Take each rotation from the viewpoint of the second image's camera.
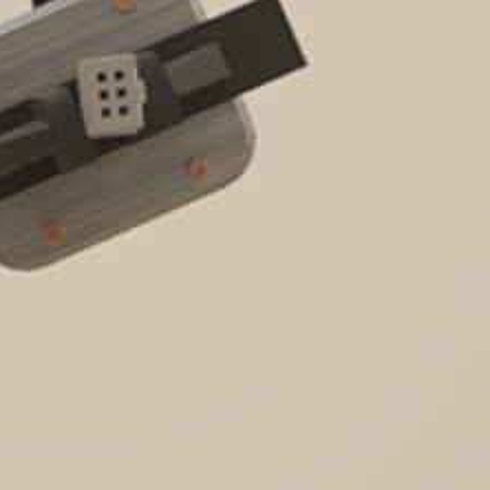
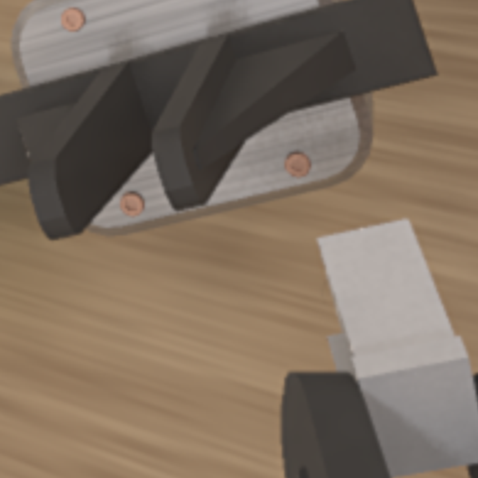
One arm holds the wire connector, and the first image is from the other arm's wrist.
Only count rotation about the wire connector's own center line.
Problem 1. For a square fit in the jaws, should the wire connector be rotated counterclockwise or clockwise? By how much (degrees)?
clockwise, 17°
